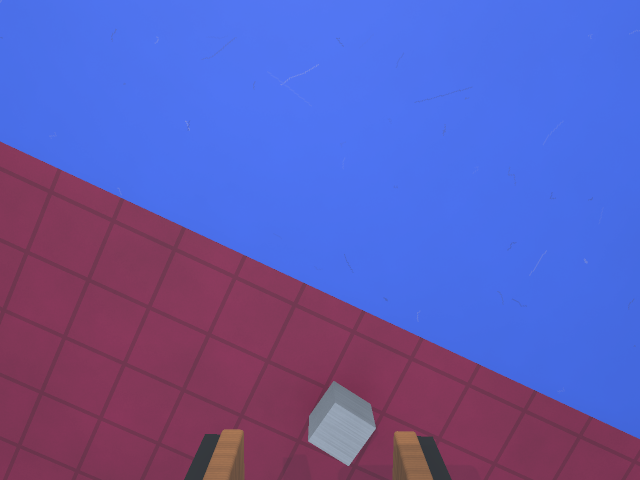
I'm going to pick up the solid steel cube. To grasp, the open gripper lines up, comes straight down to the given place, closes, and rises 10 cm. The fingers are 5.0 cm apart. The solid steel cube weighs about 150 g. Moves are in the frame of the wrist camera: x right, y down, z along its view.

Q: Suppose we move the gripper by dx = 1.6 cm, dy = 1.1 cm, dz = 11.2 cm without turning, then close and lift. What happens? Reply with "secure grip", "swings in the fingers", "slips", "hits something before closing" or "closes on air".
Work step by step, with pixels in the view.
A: Open fingertips: (303, 382) and (388, 383)
Their height above the table: 0.8 cm
Way in: clear.
The fingers overlap it by 1.9 cm from their tips.
They meet a corner or a slope.
That's too steep for friction to hold.
Answer: slips
